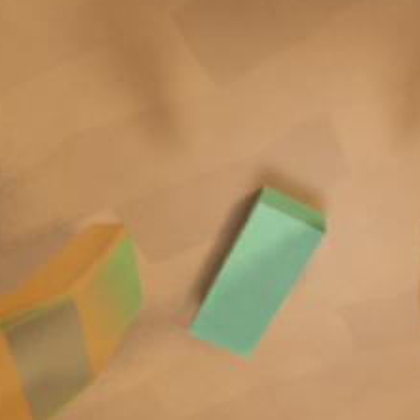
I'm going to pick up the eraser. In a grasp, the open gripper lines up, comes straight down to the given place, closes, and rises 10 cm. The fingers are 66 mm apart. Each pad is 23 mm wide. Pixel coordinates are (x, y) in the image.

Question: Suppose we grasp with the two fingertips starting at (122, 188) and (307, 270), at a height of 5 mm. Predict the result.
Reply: It's held firmly, and lifts cleanly.
